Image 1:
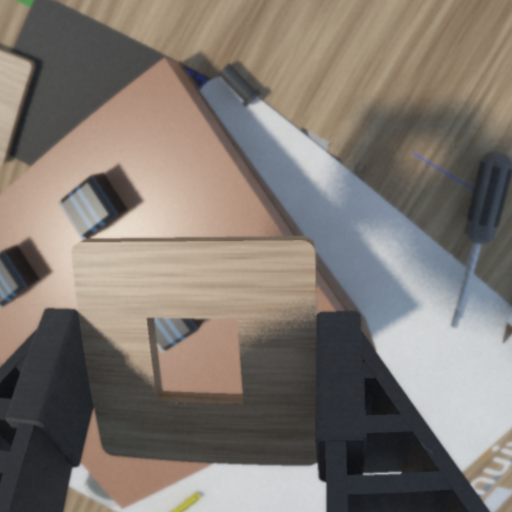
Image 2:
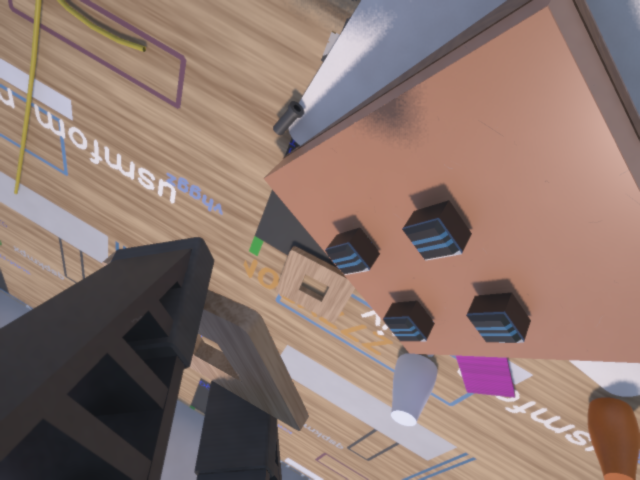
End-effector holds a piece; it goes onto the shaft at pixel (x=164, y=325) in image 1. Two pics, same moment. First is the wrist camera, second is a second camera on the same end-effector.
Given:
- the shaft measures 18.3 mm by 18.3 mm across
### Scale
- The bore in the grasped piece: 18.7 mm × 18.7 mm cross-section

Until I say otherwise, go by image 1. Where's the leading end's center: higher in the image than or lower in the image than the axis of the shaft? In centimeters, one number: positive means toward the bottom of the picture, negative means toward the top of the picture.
-2.57

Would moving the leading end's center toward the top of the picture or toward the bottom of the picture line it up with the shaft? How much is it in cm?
Down, 2.57 cm

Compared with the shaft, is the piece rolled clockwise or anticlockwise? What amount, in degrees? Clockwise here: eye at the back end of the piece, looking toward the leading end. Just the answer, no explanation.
Clockwise, 33°

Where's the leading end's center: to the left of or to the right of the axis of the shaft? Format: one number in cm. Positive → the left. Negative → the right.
-3.57

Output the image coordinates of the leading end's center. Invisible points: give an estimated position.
[200, 352]

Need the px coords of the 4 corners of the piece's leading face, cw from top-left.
[79, 237], [315, 235], [320, 454], [110, 444]

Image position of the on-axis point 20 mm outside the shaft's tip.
[148, 344]

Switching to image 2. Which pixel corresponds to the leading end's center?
[216, 336]

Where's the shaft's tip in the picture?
[429, 244]

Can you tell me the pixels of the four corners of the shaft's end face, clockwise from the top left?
[406, 235], [434, 228], [453, 254], [424, 259]

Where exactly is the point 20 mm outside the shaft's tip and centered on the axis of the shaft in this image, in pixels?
[409, 279]

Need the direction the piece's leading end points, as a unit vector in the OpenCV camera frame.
[0.53, -0.66, 0.54]

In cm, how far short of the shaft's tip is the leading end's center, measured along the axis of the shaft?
8.53 cm

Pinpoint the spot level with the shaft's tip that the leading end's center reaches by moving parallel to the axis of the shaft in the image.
[363, 160]

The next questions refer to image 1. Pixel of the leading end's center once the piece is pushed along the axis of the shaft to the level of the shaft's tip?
[254, 259]
